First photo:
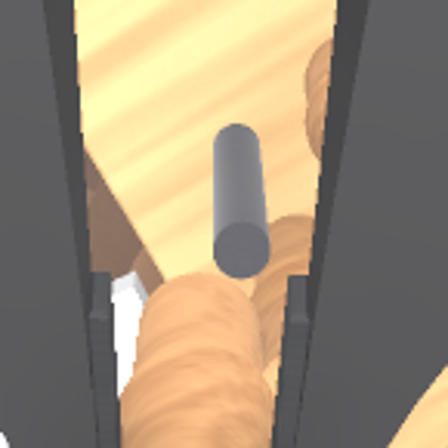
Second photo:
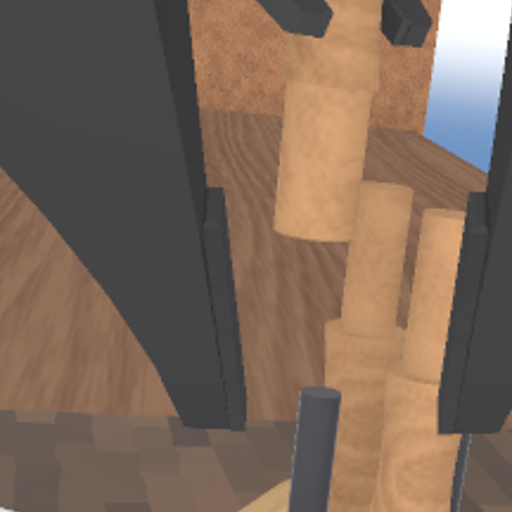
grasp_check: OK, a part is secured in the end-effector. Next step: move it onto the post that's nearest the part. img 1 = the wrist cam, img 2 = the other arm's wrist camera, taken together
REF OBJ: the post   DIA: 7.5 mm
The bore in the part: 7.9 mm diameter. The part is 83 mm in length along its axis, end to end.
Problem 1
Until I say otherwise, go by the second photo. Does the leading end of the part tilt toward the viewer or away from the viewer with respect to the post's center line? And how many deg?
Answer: 0 degrees
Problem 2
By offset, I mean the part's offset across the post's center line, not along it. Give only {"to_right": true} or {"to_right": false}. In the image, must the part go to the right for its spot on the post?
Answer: {"to_right": true}
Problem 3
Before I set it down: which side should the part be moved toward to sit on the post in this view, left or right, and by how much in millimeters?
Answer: Right, 4.3 millimeters
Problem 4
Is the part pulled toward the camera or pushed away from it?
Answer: pulled
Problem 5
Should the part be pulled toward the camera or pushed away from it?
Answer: pushed
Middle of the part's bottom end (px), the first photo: (198, 331)
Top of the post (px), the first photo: (241, 250)
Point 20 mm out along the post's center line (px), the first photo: (244, 307)
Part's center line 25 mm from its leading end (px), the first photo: (196, 427)
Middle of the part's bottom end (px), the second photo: (313, 234)
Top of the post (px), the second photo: (321, 392)
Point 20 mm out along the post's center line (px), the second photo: (334, 281)
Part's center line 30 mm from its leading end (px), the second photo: (334, 41)
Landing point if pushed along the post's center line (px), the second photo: (296, 394)
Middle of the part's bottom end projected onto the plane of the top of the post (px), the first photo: (200, 249)
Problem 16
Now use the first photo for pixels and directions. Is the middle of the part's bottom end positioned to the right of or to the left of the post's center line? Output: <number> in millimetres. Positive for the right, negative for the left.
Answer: -5.3
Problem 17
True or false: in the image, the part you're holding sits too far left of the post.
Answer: True
